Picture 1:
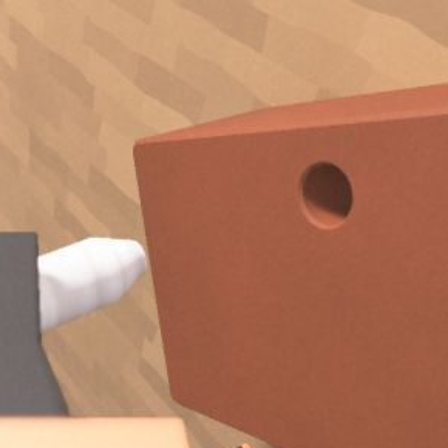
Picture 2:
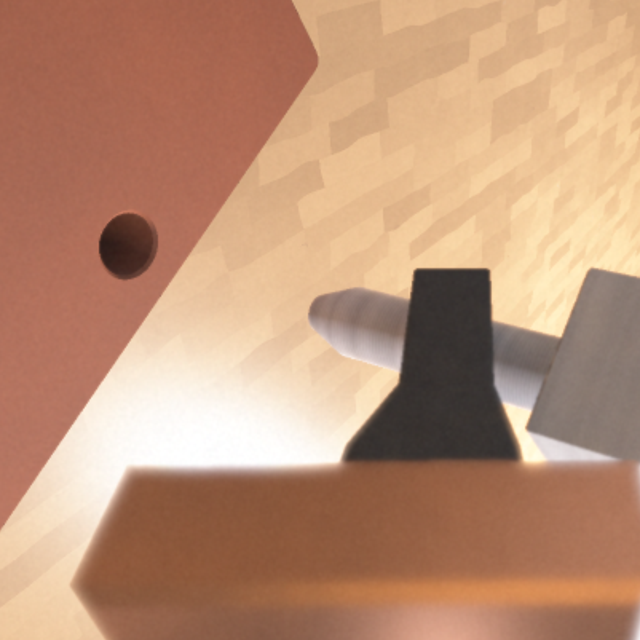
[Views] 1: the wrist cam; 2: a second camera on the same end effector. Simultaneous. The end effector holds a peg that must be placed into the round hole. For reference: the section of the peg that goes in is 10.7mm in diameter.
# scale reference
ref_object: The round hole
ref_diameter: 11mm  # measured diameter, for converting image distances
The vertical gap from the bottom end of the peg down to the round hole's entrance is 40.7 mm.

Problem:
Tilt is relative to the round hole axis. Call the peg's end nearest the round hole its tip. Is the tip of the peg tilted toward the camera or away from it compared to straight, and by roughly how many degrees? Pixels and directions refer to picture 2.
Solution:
Away from the camera, 2.5°
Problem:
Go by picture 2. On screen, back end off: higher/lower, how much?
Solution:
Higher, 3.2°
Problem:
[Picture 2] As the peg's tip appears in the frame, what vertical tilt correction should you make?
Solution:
Tip tilted up
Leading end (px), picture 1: [136, 257]
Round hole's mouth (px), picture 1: [324, 195]
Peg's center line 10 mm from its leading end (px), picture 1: [82, 279]
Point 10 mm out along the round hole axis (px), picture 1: [282, 209]
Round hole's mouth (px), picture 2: [129, 245]
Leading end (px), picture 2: [319, 312]
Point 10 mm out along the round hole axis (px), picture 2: [172, 260]
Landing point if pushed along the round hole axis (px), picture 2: [128, 245]
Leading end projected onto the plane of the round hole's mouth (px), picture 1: [325, 196]
